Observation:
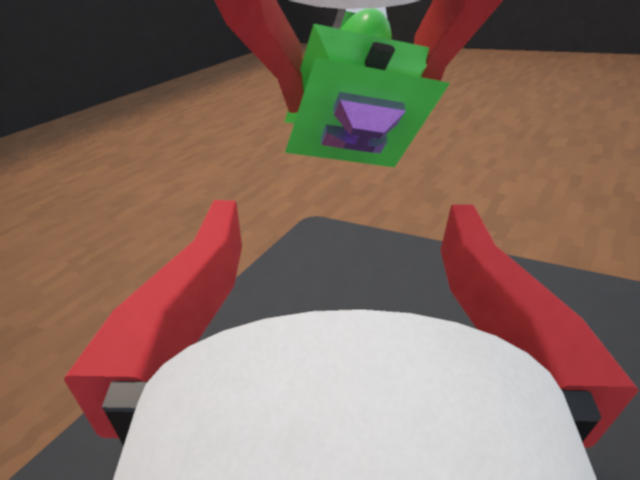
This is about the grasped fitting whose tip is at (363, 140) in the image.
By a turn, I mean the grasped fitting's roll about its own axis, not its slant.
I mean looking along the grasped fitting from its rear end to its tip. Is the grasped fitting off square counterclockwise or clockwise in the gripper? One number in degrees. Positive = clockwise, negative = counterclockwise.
-19
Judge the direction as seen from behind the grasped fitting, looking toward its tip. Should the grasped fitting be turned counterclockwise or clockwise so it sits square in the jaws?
Clockwise
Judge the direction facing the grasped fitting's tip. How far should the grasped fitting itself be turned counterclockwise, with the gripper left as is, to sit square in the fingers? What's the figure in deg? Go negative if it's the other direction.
+19
